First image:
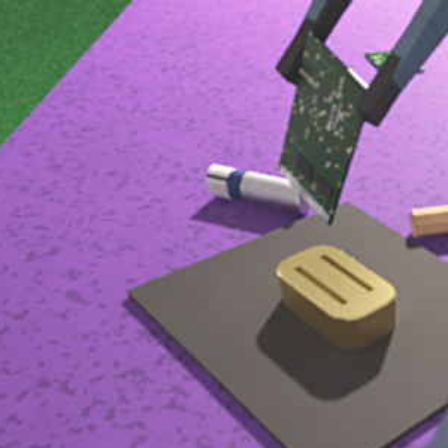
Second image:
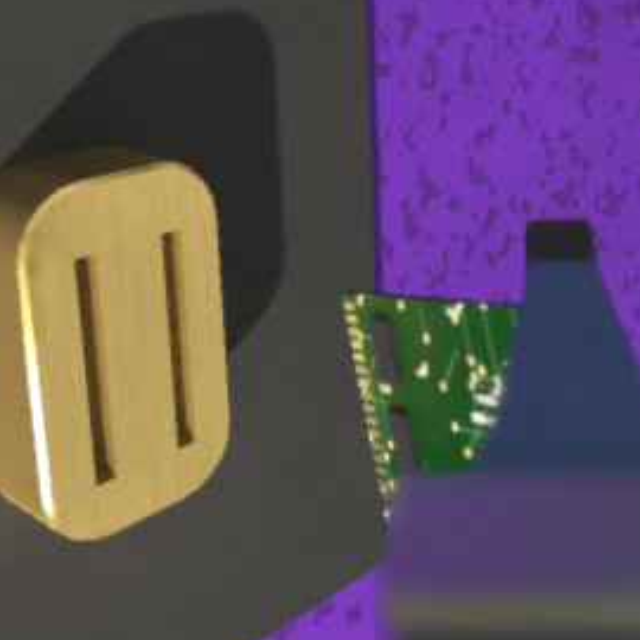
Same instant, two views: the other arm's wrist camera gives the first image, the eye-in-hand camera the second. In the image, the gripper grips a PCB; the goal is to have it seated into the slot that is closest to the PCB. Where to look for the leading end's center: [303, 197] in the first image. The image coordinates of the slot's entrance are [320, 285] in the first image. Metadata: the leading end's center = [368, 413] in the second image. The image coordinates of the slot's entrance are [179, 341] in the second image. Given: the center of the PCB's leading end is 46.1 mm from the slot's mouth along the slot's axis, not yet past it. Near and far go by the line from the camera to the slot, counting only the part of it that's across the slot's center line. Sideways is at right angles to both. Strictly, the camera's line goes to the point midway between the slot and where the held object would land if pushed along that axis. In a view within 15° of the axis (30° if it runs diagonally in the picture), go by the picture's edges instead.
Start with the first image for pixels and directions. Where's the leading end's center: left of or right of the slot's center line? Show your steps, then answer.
Leading end at [303, 197], slot at [320, 285]
Gap along the axis ≈ 46.1 mm
Pushed straight in, it lands at [317, 286]
Its miss has a component of 3.4 px left
Scale that way ≈ 2.04 px/mm
Offset = 3.4 / 2.04 = 1.7 mm
Answer: Left
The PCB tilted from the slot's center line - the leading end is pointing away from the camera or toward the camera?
Away
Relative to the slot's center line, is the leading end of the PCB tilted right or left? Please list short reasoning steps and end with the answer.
Leading end at [303, 197]
50 mm back along its center line: [335, 81]
If it were straight, that would be at [284, 68]
The difference has a component of 48.6 px right
At about 2.7 px/mm, that's 48.6 / 2.7 = 18.0 mm
Its rear end leans asin(18.0 / 50) = 21° that way, so its leading end points left
Answer: Left
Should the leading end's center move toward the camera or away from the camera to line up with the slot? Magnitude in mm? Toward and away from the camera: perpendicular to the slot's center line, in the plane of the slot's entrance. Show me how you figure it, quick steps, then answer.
The first image: leading end at [303, 197], slot at [320, 285]
The second image: leading end at [368, 413], slot at [179, 341]
Let g be the gap along the axis, d the offset away from the first image's camera, and s the offset to the right in the first image
s ≈ -1.7 mm
In the first image it looks 37.4 mm out along the axis: 0.82 g + 0.57 d = 37.4
In the second image it looks -1.1 mm across the axis (down is positive): 1.0 d + 0.09 s = -1.1
Solving: g = 46.3 mm, d = -0.9 mm
Answer: 0.9 mm away
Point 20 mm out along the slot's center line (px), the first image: [315, 249]
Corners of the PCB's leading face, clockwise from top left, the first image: [277, 169], [280, 169], [331, 225], [328, 225]
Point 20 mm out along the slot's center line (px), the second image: [251, 371]
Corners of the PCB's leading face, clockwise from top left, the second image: [340, 293], [349, 290], [397, 531], [388, 535]
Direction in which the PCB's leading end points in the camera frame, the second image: [-0.56, 0.07, 0.82]
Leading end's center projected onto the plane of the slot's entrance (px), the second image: [188, 337]
